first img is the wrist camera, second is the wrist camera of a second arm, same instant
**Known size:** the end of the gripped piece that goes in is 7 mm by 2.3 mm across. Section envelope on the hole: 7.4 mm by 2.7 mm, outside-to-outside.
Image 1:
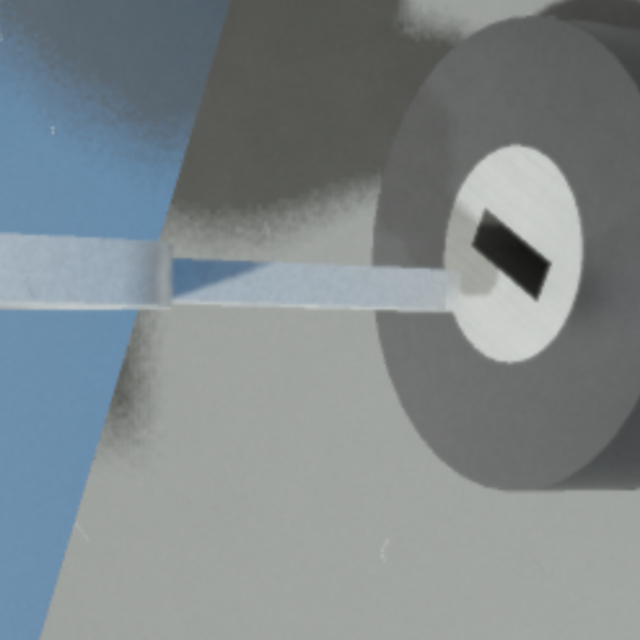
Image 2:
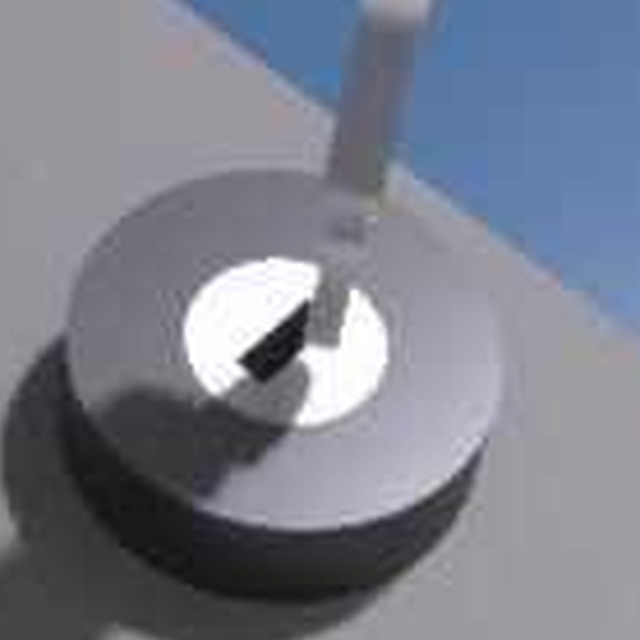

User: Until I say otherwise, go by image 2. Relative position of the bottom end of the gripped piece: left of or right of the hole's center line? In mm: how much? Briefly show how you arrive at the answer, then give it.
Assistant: Tip at (323, 336), hole at (285, 341)
Gap along the axis ≈ 3.5 mm
Pushed straight in, it lands at (316, 367)
Its miss has a component of 35.7 px right
Scale that way ≈ 15.49 px/mm
Offset = 35.7 / 15.49 = 2.3 mm
=> right, 2.3 mm
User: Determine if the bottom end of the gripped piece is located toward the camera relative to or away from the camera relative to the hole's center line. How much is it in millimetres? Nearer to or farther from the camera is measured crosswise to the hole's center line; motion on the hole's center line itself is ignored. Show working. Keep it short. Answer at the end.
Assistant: Image 2: tip at (323, 336), hole at (285, 341)
Image 1: tip at (449, 291), hole at (511, 254)
Let g be the gap along the axis, d the offset away from image 2's camera, and s the offset to the right in image 2
s ≈ 2.3 mm
In image 2 it looks 0.8 mm out along the axis: 0.59 g + 0.8 d - 0.01 s = 0.8
In image 1 it looks 3.6 mm out along the axis: 0.78 g - 0.63 d - 0.05 s = 3.6
Solving: g = 3.5 mm, d = -1.6 mm
=> toward, 1.6 mm
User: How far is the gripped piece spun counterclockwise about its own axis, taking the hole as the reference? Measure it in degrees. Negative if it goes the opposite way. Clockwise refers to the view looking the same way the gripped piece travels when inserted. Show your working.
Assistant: Across its tip, its midline runs from (305, 332) to (340, 340)
Matched to the hole, that would run from (309, 326) to (337, 347)
So it's rolled about 29° counterclockwise
=> 29
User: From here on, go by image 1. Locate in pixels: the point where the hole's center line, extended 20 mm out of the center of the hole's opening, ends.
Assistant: (230, 240)
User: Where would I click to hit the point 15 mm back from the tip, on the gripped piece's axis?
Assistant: (238, 283)
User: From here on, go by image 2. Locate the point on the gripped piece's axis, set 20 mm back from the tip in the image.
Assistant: (368, 134)
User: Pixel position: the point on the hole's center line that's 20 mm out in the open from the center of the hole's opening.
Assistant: (326, 144)
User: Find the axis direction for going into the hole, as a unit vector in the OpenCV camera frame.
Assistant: [-0.10, 0.59, 0.80]
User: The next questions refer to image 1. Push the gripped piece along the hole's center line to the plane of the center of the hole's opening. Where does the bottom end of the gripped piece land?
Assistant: (494, 293)
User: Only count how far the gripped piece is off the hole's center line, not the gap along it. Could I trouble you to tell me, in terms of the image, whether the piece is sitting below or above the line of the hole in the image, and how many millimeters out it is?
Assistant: Below, 2.4 mm
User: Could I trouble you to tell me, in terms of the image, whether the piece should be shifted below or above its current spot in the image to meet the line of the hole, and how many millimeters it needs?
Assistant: Above, 2.4 mm
